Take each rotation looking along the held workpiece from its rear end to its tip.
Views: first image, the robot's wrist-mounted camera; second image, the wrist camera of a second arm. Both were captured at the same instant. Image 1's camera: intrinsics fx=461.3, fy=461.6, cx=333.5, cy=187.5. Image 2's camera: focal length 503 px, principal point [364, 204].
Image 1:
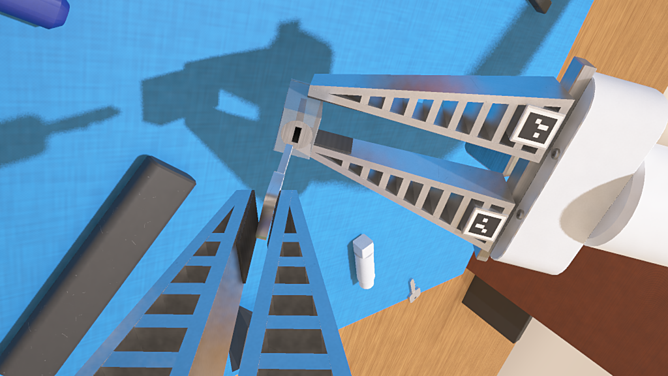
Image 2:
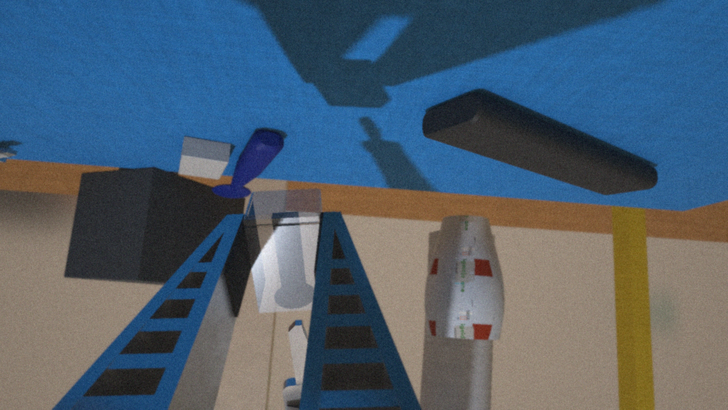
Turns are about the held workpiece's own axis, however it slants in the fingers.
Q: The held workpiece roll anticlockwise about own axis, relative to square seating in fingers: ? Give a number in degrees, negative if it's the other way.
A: -16
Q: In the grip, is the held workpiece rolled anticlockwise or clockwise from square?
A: clockwise
